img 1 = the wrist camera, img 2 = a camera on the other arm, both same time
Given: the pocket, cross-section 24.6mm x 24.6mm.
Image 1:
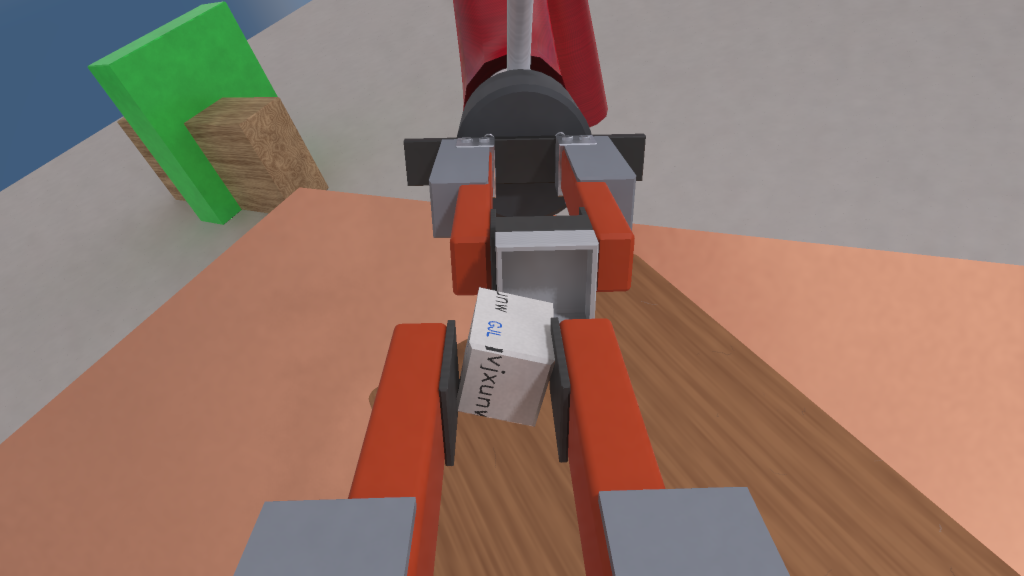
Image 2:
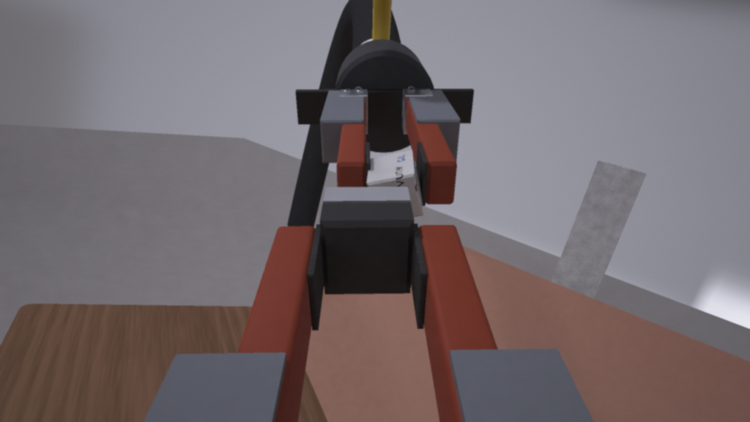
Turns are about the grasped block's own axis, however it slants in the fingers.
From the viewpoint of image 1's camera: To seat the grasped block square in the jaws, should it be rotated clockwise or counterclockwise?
Counterclockwise
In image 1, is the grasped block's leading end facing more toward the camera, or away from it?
Away
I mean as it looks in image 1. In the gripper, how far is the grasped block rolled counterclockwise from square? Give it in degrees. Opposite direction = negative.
-14
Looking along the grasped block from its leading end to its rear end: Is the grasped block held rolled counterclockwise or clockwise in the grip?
Counterclockwise
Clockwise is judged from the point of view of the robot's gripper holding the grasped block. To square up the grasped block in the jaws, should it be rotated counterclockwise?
Yes
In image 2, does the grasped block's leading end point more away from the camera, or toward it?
Toward
